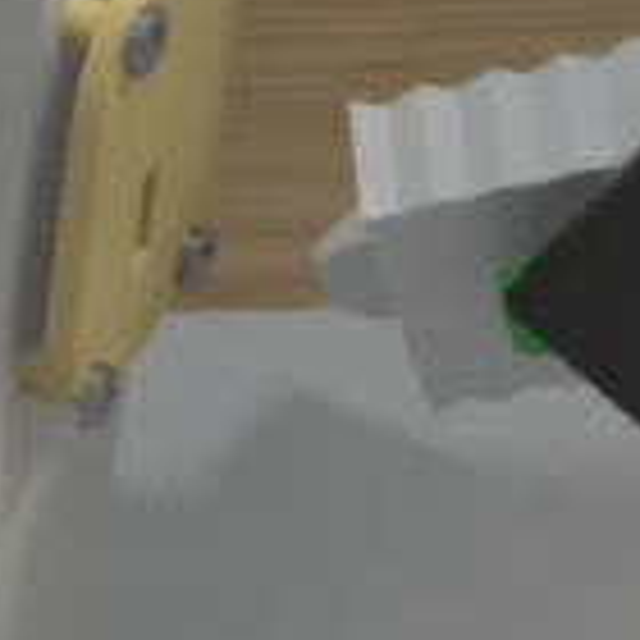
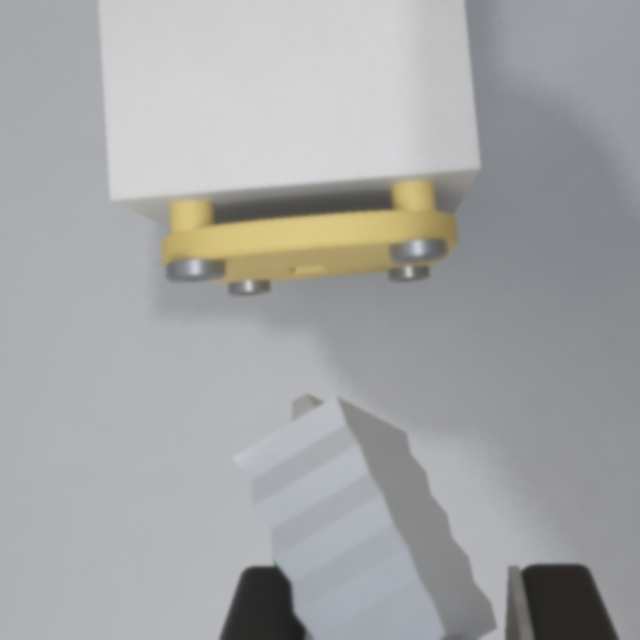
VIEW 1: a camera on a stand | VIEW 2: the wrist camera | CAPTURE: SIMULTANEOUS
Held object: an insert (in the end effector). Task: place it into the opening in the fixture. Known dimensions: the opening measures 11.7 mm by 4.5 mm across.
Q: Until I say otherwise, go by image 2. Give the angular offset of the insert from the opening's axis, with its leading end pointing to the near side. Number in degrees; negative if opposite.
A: -25
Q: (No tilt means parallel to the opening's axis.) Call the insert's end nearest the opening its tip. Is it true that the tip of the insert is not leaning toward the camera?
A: Yes
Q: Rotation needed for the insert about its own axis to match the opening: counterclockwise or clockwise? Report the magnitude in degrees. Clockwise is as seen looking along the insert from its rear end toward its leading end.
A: Clockwise, 14°
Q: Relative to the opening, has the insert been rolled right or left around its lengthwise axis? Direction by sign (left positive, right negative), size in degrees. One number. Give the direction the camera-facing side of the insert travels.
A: 14
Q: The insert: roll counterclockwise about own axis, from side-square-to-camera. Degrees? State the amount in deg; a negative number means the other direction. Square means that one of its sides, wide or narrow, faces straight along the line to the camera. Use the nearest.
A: 16
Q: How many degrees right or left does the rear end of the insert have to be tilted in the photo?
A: 19° left.
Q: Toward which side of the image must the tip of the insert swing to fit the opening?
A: Right
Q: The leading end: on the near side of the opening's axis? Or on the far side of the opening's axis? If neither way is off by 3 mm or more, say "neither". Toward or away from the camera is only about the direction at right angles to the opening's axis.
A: neither
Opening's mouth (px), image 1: (146,216)
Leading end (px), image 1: (322,276)
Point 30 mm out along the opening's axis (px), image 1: (433,311)
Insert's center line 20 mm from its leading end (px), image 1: (526,232)
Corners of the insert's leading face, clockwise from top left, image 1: (312,244), (329,288), (331,307), (314,263)
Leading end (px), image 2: (308,401)
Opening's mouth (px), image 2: (307,269)
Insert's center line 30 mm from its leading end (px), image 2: (399,602)
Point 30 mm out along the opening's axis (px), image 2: (324,479)
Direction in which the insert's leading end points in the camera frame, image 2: [-0.43, -0.79, 0.44]
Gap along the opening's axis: 18.9 mm
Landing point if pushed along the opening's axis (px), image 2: (298,270)
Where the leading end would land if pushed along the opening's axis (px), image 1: (142,216)
